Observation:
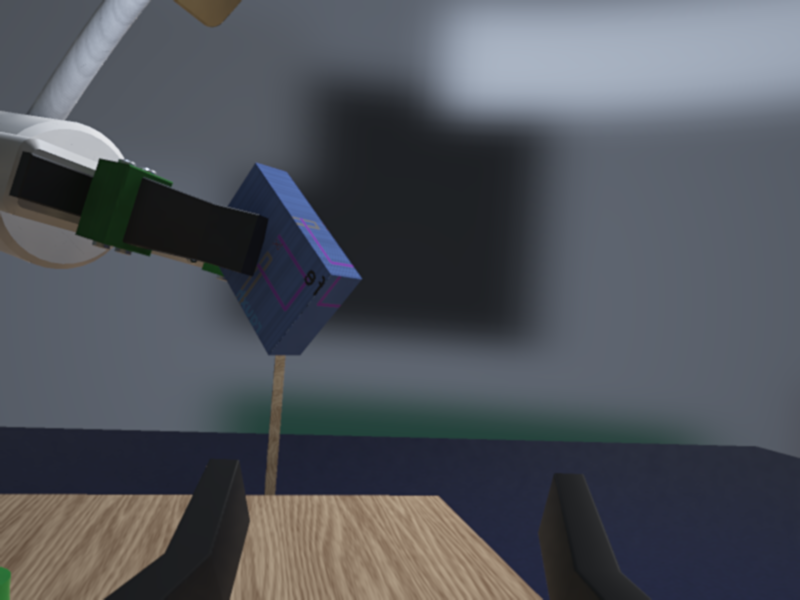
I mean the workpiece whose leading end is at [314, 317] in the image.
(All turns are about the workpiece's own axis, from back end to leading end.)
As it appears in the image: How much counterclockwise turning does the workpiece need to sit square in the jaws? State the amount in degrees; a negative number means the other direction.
-9.5
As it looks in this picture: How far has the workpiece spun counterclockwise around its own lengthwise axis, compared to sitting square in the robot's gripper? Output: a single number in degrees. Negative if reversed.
9.5
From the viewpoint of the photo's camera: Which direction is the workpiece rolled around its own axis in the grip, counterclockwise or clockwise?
counterclockwise
